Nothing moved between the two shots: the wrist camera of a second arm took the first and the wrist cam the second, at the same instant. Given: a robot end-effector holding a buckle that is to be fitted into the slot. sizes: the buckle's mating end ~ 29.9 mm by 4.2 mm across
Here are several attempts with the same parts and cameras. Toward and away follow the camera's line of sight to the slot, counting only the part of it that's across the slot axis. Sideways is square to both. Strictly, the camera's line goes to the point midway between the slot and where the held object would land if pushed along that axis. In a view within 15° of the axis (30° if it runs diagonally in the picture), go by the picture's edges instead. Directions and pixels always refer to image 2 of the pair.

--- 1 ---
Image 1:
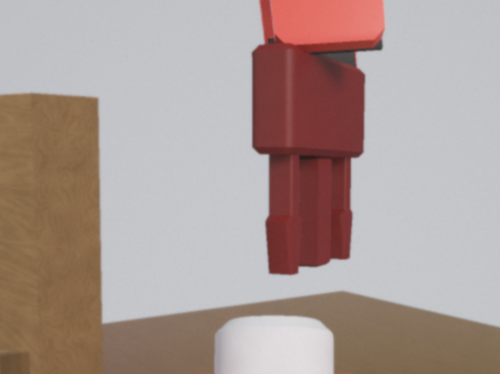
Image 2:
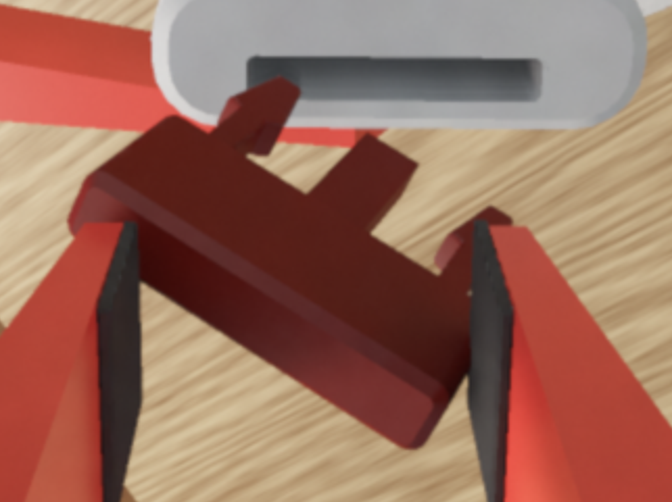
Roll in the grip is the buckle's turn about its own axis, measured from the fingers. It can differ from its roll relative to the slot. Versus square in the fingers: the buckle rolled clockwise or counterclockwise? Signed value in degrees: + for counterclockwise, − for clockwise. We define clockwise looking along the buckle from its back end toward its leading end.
-25
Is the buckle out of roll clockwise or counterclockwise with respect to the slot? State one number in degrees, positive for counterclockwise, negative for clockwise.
-25
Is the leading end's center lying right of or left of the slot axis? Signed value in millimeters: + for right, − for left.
-1.9
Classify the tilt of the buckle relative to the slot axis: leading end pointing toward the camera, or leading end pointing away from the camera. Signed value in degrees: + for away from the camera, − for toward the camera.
3
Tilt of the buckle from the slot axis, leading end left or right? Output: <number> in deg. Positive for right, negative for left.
21
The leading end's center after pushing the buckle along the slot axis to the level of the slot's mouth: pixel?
(380, 115)
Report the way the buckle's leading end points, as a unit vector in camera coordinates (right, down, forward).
[0.34, -0.34, 0.88]

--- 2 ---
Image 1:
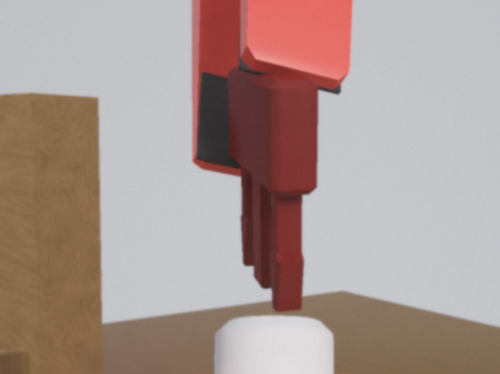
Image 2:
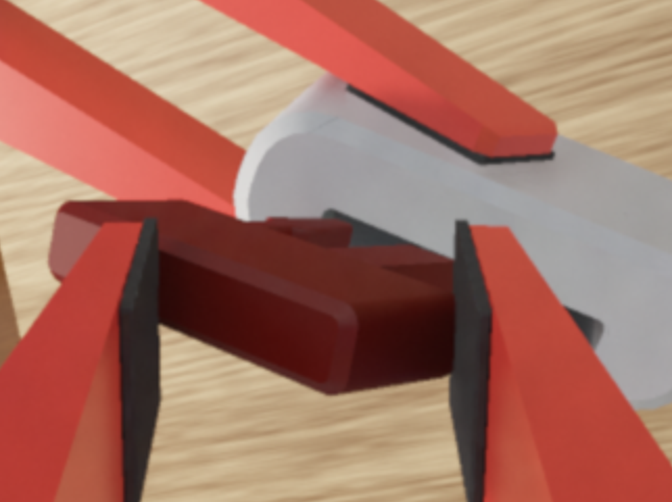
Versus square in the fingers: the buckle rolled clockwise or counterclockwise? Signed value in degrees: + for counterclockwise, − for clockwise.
-13
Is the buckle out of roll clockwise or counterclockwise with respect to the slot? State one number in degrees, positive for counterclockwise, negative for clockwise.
13
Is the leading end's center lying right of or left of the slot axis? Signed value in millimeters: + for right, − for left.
-2.5
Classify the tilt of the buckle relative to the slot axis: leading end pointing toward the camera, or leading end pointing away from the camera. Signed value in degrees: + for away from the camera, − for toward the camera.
1
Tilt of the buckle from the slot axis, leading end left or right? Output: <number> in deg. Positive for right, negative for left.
31
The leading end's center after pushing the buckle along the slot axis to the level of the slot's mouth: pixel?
(444, 246)
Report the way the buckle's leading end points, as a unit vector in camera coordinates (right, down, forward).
[0.63, 0.03, 0.78]

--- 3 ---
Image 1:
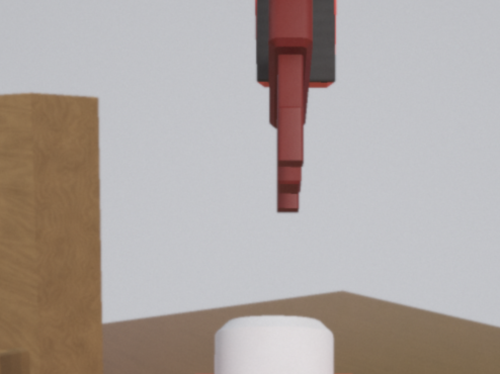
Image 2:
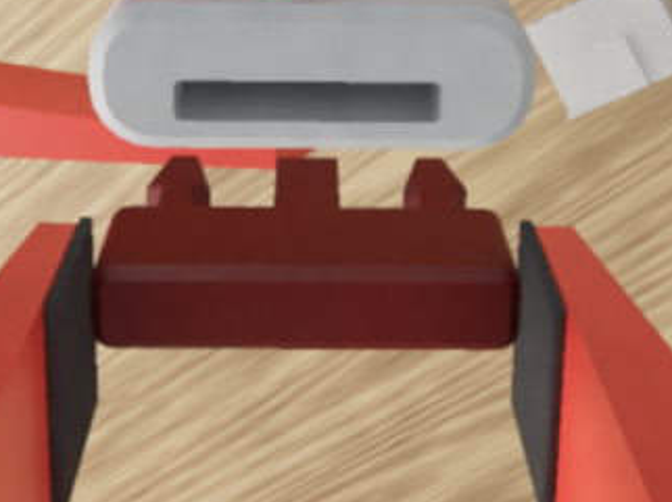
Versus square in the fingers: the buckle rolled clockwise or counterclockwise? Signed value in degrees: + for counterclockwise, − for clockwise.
0
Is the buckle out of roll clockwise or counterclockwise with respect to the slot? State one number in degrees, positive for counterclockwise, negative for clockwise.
0
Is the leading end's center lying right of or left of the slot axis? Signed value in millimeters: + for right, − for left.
0.0
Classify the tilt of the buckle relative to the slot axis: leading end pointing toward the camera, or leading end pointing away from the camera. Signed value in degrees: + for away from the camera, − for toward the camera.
0
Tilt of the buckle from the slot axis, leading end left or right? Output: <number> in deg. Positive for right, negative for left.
0
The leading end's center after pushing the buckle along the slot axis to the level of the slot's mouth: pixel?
(307, 101)
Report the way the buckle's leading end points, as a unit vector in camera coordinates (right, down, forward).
[-0.02, -0.29, 0.96]

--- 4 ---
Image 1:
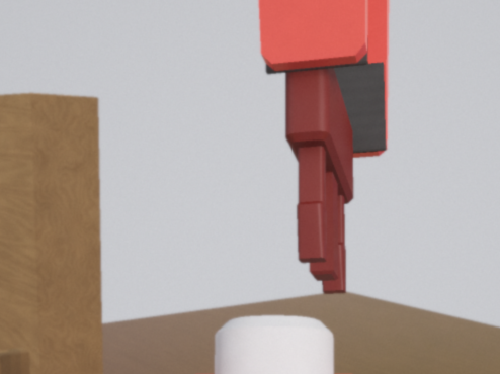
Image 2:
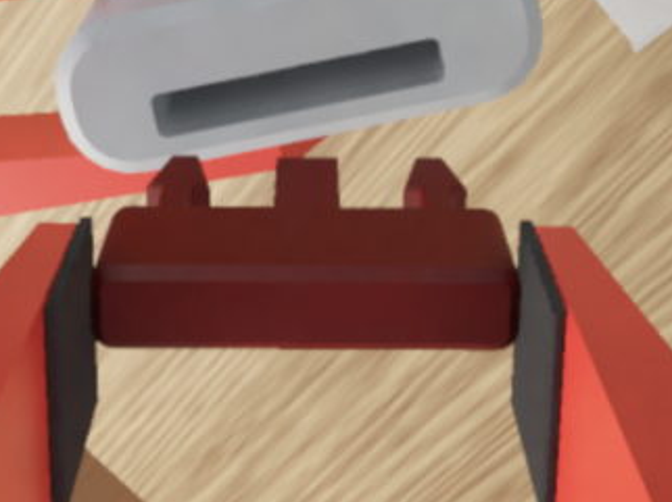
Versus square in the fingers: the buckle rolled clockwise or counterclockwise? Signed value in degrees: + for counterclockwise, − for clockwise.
0
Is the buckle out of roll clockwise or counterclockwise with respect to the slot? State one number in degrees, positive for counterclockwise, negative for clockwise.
-13
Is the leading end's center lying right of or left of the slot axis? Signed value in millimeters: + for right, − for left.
1.1
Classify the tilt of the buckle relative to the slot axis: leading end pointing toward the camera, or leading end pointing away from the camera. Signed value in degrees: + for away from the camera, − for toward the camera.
0
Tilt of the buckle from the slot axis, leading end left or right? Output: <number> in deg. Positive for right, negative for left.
0
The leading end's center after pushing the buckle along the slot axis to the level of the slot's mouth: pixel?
(307, 143)
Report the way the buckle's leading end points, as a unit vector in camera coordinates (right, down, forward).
[-0.02, -0.29, 0.96]

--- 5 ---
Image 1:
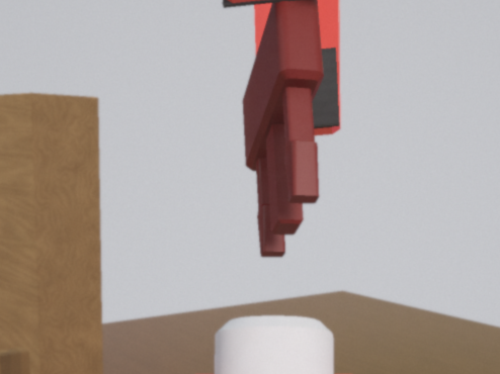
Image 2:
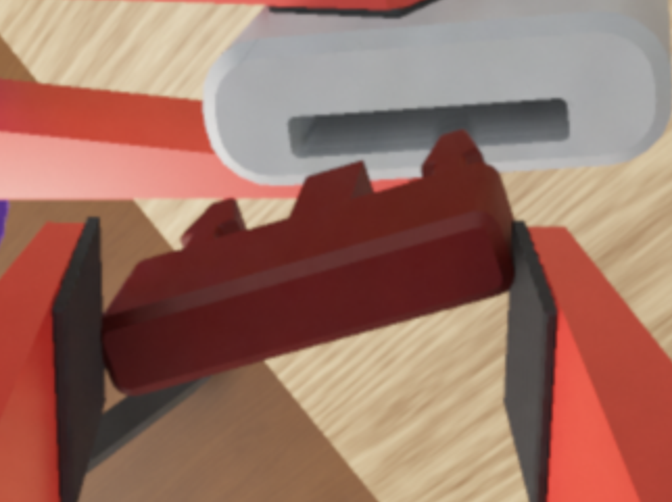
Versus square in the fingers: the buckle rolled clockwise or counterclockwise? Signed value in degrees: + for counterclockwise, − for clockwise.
19
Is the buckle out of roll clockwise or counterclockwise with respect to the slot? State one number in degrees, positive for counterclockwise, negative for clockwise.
12
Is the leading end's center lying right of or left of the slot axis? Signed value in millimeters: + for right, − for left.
-5.5
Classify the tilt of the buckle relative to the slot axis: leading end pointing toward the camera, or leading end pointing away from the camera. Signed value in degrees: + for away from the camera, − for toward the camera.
5
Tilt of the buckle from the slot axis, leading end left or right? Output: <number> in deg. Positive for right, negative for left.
-3
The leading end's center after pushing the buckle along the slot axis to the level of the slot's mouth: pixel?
(370, 129)
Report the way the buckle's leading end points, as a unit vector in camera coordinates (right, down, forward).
[0.10, -0.25, 0.96]

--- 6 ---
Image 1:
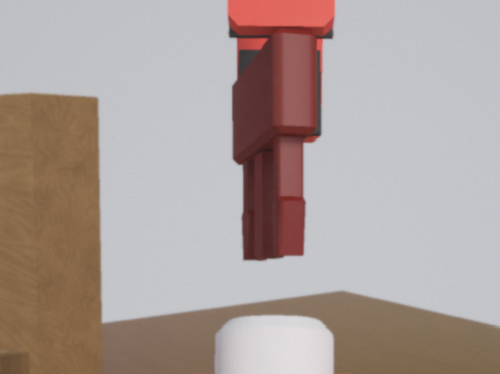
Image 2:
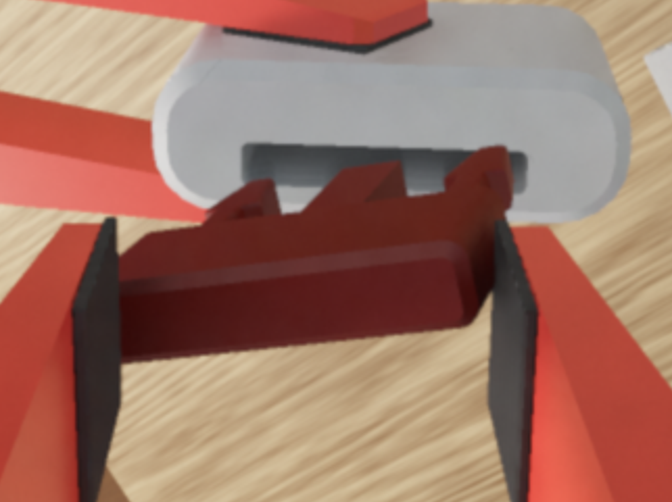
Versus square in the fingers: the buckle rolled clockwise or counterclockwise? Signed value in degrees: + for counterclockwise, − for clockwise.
14
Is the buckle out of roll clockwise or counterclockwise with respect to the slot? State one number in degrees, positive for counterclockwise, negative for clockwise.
14
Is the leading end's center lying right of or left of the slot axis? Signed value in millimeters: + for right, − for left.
-0.4
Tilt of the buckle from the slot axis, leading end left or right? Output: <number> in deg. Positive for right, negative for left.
13
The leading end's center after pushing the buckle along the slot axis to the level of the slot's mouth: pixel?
(383, 140)
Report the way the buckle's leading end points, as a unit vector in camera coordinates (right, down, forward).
[0.28, -0.26, 0.92]
